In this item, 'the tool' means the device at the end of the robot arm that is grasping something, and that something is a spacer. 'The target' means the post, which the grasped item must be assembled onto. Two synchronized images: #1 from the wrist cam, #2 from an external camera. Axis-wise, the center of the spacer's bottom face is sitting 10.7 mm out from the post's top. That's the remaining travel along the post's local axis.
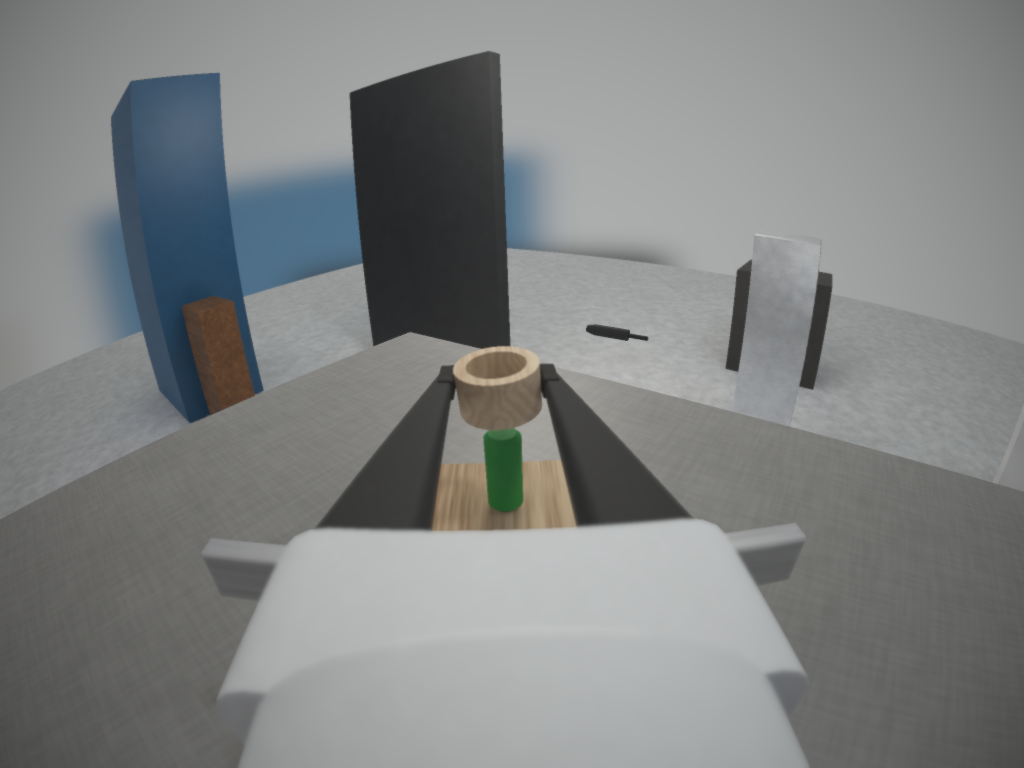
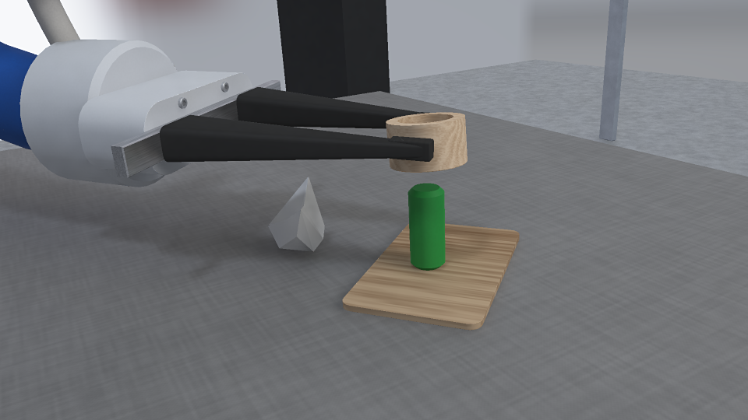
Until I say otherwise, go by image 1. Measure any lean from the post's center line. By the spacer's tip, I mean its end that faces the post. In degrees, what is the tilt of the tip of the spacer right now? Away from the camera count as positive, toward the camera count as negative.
+4°
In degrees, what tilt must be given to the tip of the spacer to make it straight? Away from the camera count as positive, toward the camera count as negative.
-4°
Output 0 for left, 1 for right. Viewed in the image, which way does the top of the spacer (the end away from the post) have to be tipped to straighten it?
1
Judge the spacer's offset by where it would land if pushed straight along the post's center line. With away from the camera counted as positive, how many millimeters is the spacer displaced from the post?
1 mm
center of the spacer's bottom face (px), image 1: (501, 407)
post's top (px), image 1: (502, 432)
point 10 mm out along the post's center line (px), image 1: (501, 410)
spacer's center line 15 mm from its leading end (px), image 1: (497, 373)
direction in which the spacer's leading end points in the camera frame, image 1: [0.09, 0.87, 0.48]
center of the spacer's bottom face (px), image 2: (428, 163)
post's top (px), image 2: (426, 187)
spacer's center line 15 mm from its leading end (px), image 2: (425, 128)
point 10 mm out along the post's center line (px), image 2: (425, 164)
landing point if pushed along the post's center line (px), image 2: (428, 187)
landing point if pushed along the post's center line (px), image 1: (502, 430)
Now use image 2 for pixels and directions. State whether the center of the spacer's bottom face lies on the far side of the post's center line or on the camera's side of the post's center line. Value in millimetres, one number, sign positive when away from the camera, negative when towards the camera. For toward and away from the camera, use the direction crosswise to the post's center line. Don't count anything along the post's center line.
0
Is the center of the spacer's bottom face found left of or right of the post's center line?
right
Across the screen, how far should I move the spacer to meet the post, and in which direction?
1 mm to the left
